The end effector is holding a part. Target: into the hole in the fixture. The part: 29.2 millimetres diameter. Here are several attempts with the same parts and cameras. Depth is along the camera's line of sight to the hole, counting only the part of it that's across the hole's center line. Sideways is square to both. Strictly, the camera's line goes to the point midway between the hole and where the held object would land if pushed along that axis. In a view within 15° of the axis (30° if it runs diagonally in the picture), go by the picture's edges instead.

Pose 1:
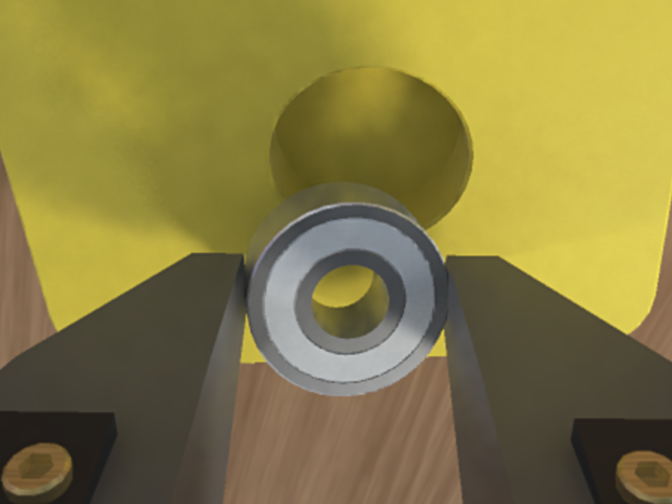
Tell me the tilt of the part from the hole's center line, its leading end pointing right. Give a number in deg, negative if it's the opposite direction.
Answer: -9

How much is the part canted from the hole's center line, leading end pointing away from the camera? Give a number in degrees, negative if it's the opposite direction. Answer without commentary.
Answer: 17

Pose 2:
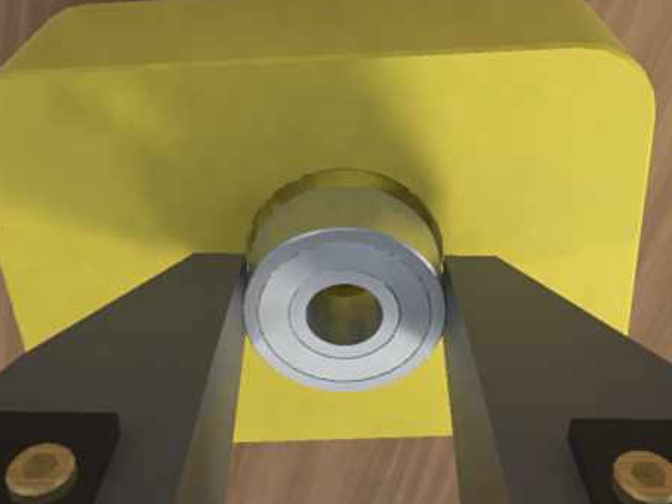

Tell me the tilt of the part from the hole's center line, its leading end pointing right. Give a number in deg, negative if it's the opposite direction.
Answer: 0

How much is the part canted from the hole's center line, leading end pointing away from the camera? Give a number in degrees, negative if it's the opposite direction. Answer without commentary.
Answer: 0

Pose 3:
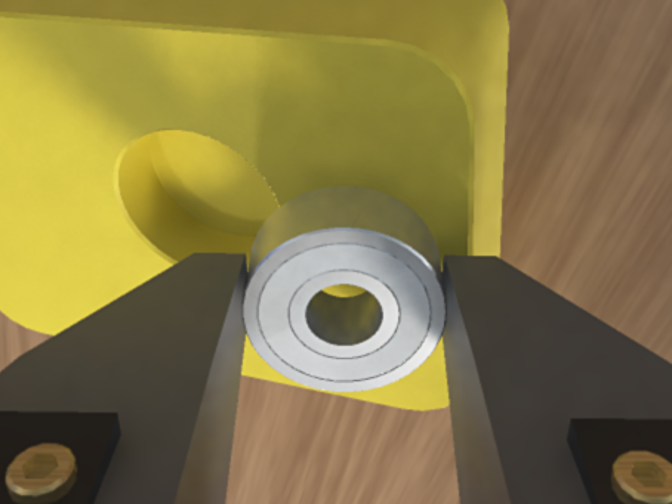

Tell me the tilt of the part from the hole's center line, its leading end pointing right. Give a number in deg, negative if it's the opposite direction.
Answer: -12

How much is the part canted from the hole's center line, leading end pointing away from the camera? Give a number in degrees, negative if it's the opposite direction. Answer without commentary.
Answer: 14
